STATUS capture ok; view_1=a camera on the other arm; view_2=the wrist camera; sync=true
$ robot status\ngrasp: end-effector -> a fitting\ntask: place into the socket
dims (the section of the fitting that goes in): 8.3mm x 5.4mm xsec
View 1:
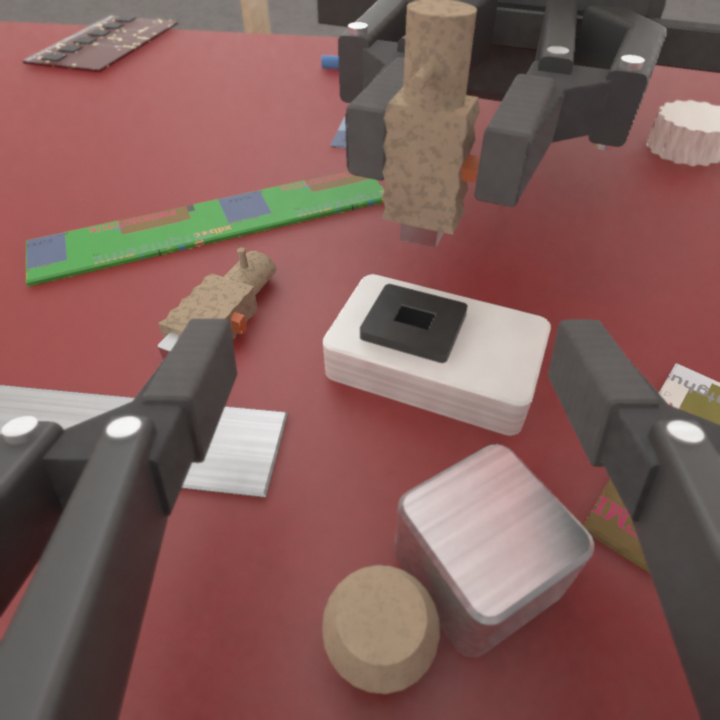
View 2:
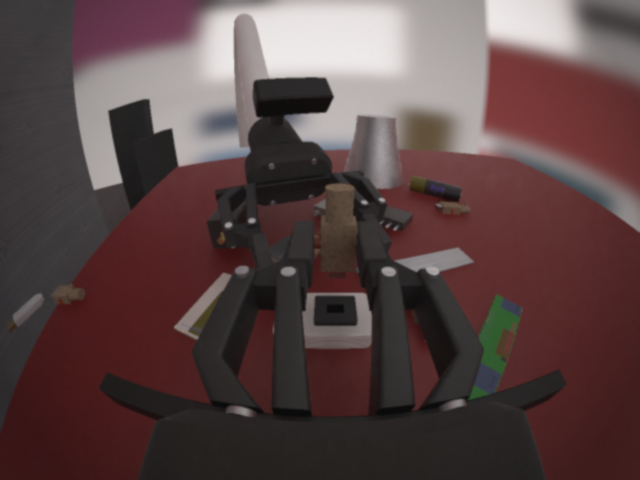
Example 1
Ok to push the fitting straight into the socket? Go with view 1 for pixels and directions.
Yes. It's lined up and straight, so slide it straight in.

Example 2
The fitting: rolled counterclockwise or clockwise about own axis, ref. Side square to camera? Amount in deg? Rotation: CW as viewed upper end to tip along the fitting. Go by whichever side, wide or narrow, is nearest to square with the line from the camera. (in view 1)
clockwise, 15 deg

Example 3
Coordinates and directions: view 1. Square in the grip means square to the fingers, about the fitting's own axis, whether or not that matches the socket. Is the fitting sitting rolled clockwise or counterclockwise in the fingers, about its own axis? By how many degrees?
0 deg
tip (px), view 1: [421, 238]
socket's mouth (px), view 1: [414, 316]
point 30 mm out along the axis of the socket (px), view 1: [423, 213]
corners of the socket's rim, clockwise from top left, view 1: [401, 304], [435, 313], [428, 329], [393, 320]
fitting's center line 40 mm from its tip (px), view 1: [438, 37]
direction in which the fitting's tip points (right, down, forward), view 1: [0.01, 0.68, 0.74]
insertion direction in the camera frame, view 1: [0.01, 0.68, 0.74]
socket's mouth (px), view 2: [335, 308]
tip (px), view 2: [336, 275]
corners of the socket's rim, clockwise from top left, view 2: [327, 304], [343, 304], [344, 312], [326, 312]
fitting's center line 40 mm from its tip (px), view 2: [339, 197]
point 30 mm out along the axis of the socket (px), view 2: [337, 264]
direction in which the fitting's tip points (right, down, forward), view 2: [0.01, 0.85, 0.53]
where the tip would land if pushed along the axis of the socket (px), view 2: [335, 308]
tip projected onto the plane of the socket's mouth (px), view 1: [414, 316]
